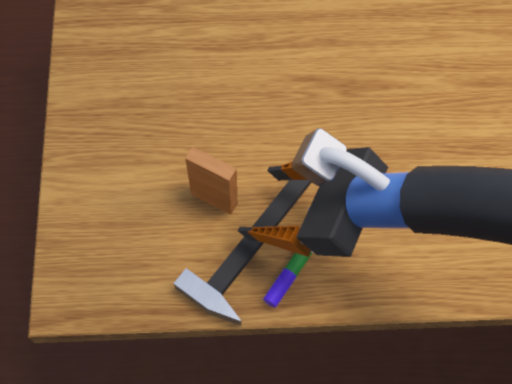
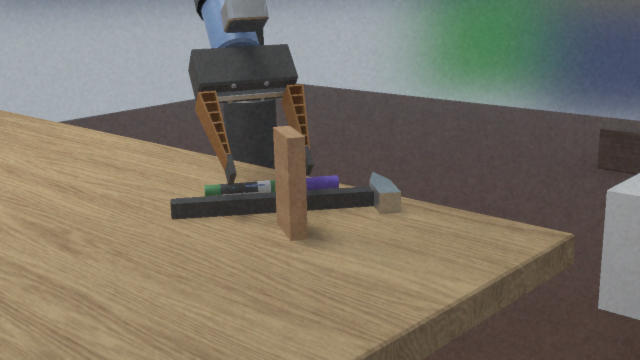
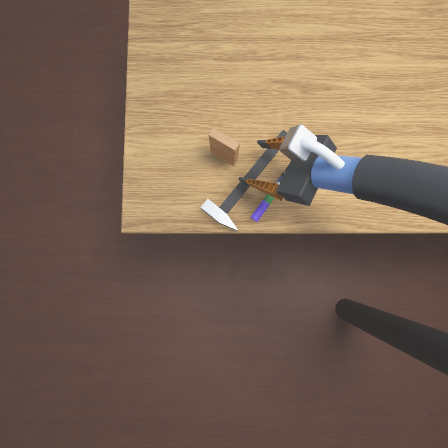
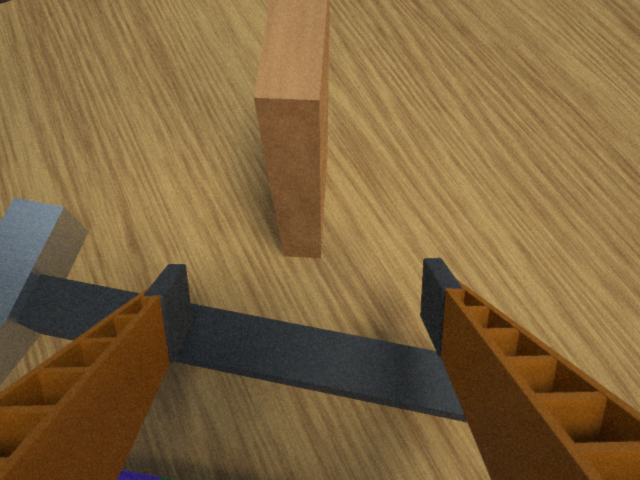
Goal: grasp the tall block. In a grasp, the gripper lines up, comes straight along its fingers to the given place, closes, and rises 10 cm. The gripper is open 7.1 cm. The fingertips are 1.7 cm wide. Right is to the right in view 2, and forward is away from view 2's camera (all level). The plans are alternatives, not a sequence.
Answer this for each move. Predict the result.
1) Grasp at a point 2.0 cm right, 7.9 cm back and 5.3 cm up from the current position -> It's held firmly, and lifts cleanly.
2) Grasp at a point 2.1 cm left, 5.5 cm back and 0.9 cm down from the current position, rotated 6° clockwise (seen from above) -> A finger hits the tall block on the way in.
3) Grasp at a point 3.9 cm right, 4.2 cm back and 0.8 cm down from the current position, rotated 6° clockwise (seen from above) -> It's held firmly, and lifts cleanly.
